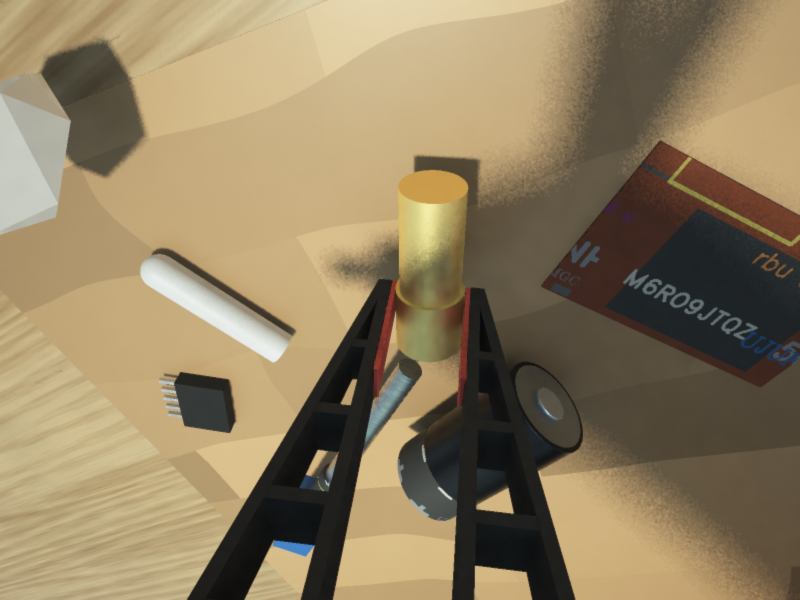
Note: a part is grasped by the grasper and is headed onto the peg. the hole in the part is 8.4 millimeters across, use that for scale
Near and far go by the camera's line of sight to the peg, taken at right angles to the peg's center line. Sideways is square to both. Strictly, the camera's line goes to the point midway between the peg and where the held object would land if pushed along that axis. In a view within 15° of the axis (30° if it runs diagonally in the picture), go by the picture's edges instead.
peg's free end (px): (410, 368)
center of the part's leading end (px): (428, 339)
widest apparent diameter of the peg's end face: 26 px
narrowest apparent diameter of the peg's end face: 18 px
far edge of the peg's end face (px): (415, 361)
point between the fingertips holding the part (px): (430, 297)
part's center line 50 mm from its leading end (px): (432, 193)
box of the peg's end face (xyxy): [398, 358, 422, 379]
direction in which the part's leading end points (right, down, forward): [0.00, 0.78, 0.63]
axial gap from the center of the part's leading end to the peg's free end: 1.30 cm
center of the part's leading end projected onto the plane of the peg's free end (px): (410, 365)
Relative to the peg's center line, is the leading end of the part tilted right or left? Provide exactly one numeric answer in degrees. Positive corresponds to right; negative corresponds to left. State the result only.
24
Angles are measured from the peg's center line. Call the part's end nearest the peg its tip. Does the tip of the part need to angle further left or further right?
Further left
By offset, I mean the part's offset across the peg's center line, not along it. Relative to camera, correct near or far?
Near
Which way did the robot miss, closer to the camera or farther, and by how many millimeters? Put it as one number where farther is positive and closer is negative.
+1.2 mm
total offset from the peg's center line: 0.13 cm
